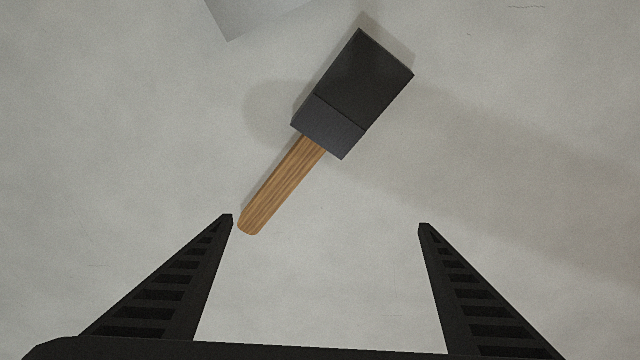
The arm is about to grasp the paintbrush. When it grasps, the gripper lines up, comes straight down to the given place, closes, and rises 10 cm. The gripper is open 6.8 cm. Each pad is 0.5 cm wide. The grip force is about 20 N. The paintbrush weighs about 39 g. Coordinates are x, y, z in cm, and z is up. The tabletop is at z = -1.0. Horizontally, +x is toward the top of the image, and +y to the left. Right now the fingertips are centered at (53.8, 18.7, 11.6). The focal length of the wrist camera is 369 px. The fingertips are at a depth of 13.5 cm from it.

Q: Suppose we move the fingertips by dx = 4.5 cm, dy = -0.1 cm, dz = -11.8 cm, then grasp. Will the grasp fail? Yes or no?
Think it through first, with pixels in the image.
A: Open fingertips: (274, 35) and (391, 39)
Their height above the table: 0.8 cm
Way in: clear.
The fingers overlap it by 0.4 cm from their tips.
They meet a corner or a slope.
That's too steep for friction to hold.
Answer: Yes
